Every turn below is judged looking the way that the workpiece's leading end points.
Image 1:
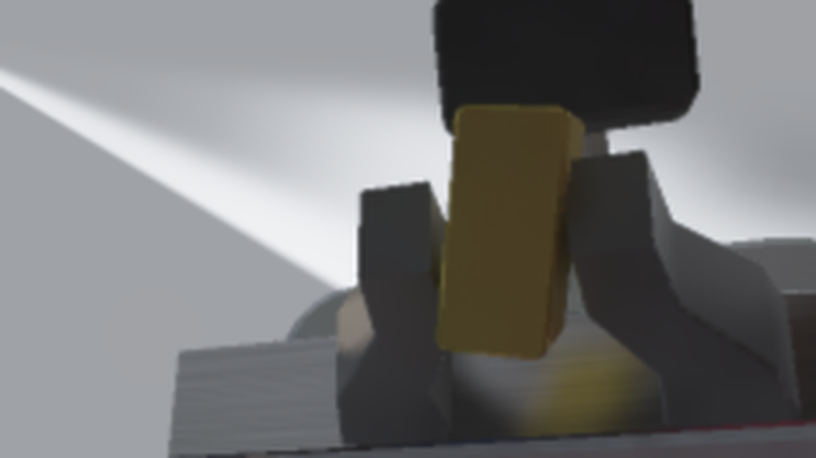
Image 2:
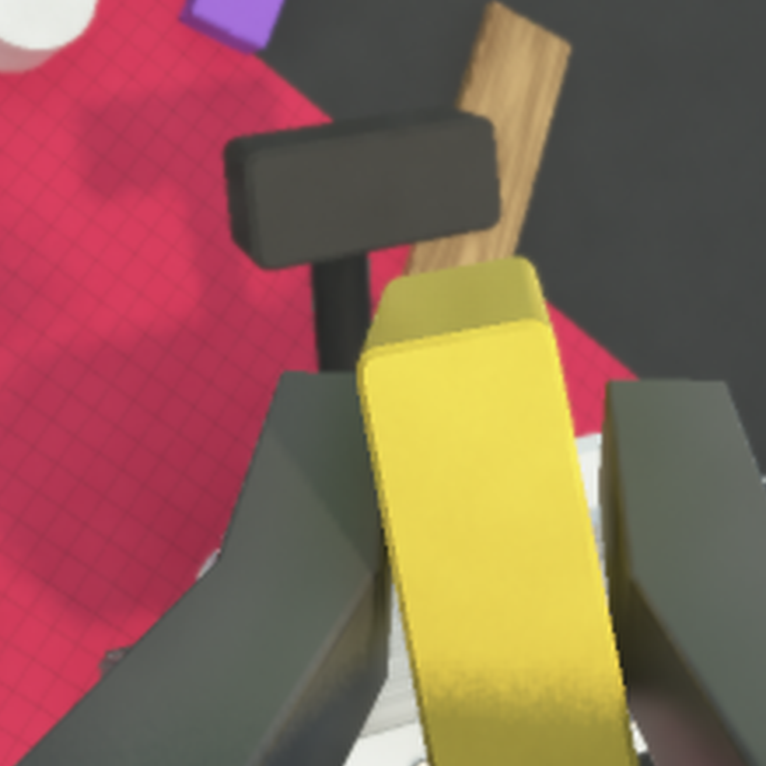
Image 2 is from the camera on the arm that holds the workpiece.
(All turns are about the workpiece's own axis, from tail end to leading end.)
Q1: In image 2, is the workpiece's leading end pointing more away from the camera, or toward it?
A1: away
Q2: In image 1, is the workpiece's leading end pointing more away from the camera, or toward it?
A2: toward
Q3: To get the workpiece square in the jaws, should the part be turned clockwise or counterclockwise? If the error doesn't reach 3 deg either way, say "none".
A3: clockwise
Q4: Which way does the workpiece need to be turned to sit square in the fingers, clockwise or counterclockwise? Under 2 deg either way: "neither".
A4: clockwise
